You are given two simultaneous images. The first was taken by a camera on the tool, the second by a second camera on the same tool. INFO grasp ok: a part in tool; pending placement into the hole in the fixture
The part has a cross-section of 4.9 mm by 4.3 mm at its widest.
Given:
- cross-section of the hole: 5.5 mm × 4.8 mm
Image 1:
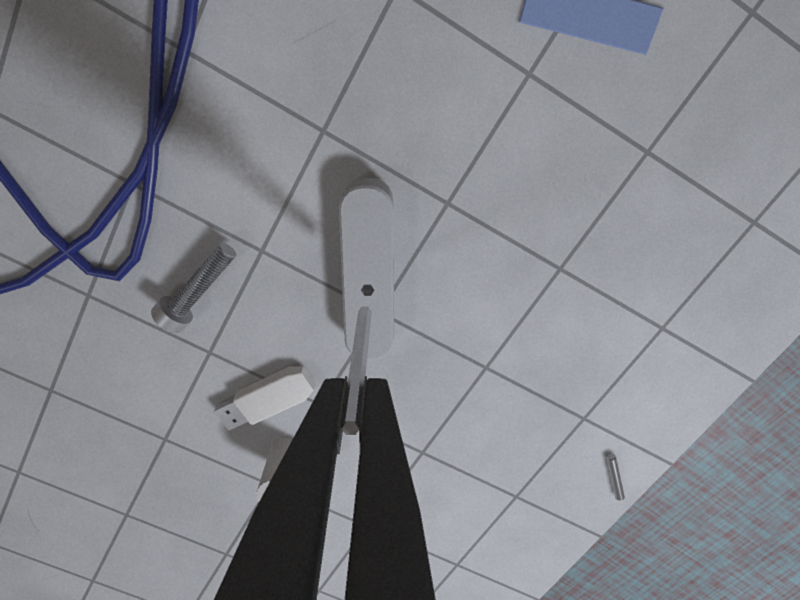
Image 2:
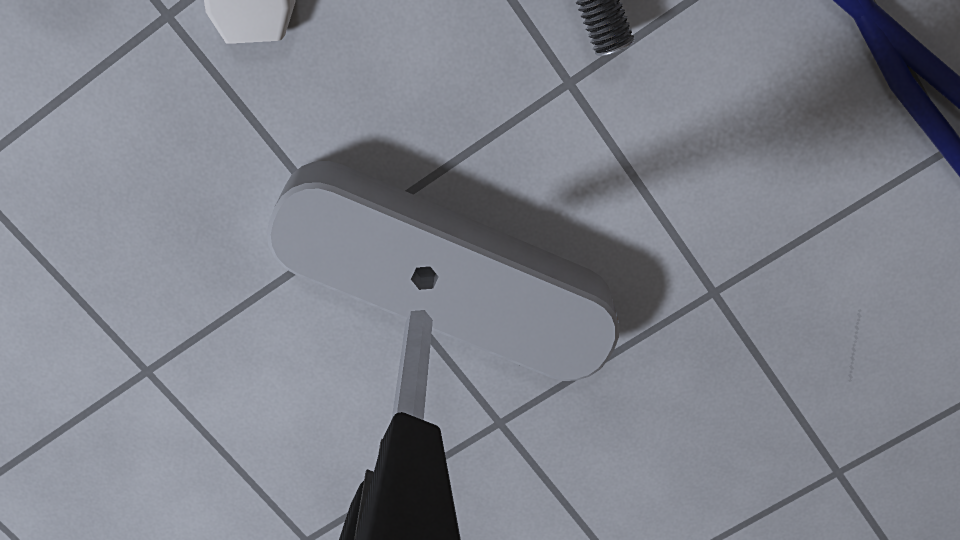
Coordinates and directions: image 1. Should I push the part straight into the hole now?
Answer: Yes. It's lined up and straight, so guide it straight in.

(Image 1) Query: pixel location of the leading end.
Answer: (365, 311)

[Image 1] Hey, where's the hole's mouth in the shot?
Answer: (367, 290)

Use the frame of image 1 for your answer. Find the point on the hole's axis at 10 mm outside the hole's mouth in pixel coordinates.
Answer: (366, 300)

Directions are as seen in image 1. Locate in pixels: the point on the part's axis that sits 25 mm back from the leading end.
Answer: (360, 345)

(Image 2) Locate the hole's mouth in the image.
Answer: (424, 278)

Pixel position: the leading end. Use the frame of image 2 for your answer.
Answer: (419, 320)

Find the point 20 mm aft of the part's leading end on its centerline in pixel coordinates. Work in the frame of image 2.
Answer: (412, 374)

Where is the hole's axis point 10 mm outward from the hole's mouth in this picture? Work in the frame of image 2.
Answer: (422, 299)

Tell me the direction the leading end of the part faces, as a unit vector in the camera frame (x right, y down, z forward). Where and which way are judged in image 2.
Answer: [0.00, -0.40, 0.92]

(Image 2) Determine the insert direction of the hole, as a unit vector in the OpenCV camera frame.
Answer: [0.00, -0.40, 0.92]

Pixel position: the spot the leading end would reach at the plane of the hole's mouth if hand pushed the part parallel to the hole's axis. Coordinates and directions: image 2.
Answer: (424, 277)

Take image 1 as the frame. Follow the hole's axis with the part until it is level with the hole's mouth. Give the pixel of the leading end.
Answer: (367, 290)

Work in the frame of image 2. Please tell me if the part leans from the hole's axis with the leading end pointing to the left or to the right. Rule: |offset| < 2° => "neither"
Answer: neither

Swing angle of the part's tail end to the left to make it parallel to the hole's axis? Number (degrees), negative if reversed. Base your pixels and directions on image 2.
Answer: -0.1
